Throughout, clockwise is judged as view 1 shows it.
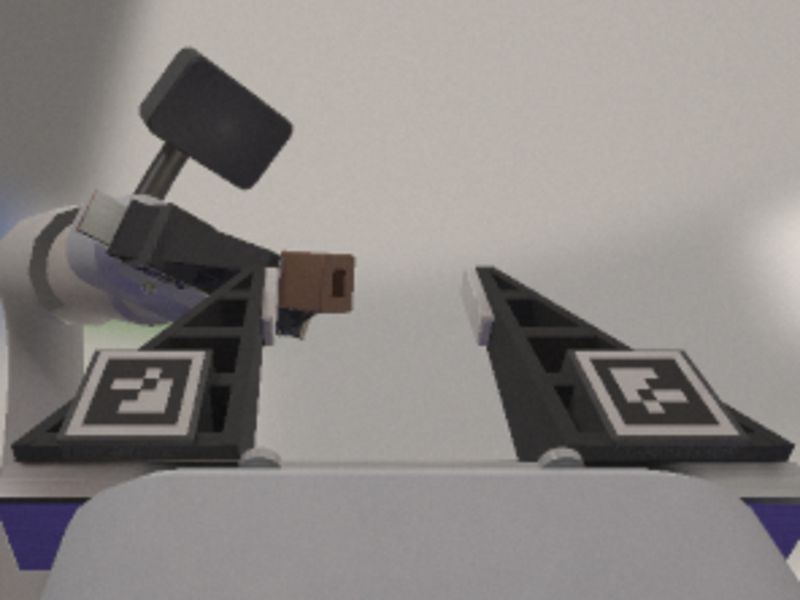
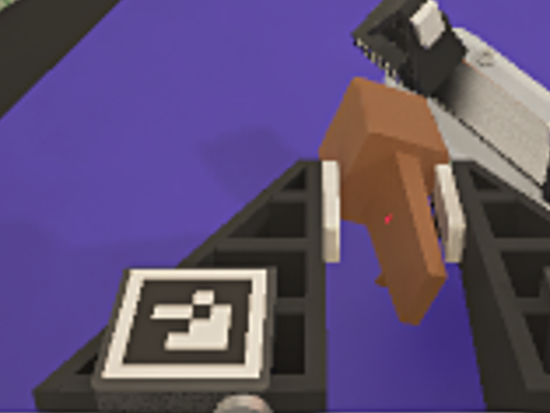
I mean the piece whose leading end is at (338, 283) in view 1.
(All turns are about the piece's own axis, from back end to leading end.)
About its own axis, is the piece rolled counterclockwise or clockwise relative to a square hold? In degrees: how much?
22.1° counterclockwise
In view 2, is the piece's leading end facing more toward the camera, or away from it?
Away
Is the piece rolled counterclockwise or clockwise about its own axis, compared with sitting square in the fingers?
Counterclockwise
